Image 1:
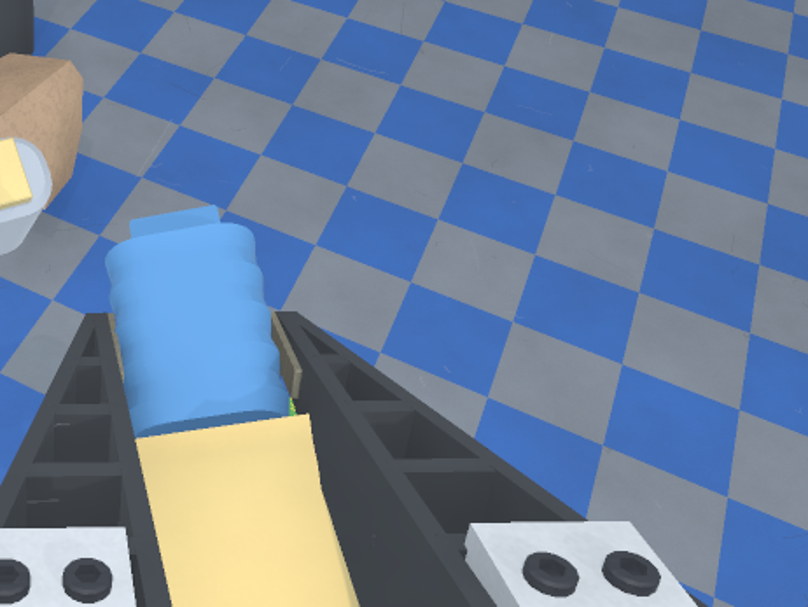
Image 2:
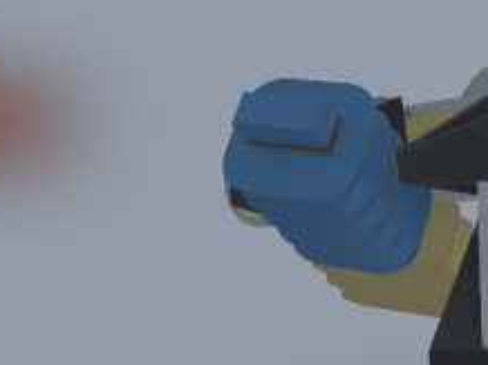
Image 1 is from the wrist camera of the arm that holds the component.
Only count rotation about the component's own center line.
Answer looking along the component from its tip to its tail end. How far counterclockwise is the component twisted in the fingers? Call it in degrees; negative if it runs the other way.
-13
